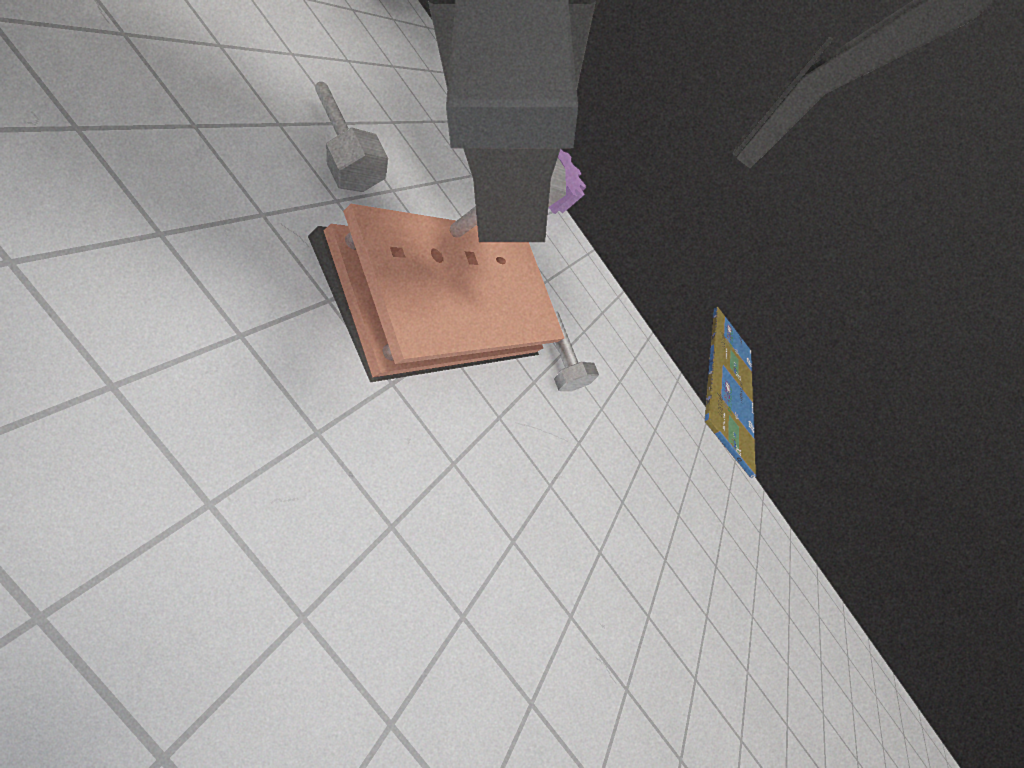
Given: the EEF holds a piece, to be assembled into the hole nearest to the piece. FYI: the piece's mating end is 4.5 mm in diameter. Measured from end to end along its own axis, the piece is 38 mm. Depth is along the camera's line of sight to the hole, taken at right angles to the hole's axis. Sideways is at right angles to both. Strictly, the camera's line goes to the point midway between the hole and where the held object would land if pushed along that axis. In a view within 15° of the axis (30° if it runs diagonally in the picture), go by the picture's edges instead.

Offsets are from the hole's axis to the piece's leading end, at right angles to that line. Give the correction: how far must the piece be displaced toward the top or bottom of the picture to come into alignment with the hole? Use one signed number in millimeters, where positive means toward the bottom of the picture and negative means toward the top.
+2.5 mm

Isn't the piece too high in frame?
Yes

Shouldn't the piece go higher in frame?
No

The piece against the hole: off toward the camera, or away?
away

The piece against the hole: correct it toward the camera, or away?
toward the camera
